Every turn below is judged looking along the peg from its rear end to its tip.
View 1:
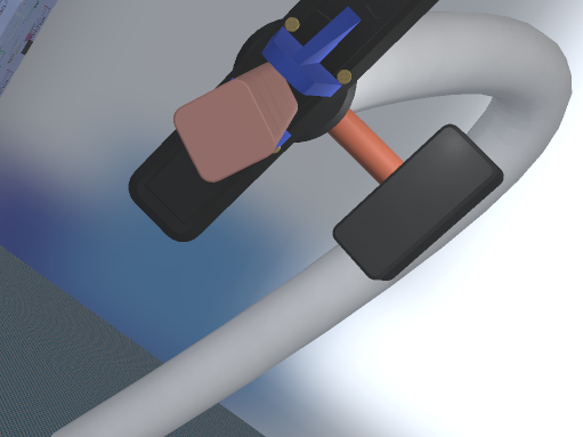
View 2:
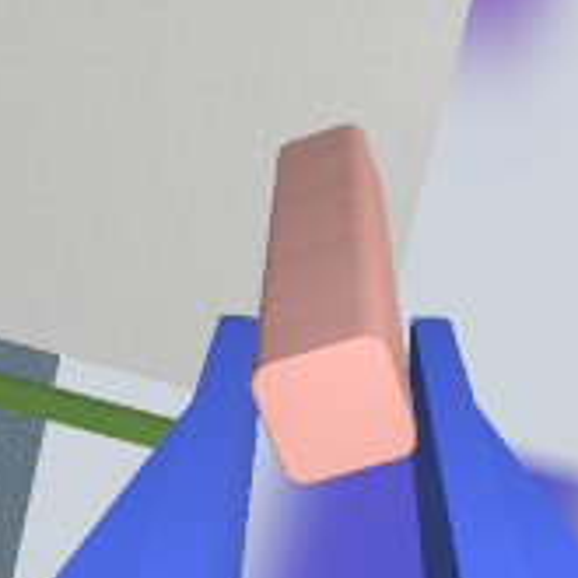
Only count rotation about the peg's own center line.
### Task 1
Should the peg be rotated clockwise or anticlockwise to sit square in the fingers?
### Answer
Clockwise
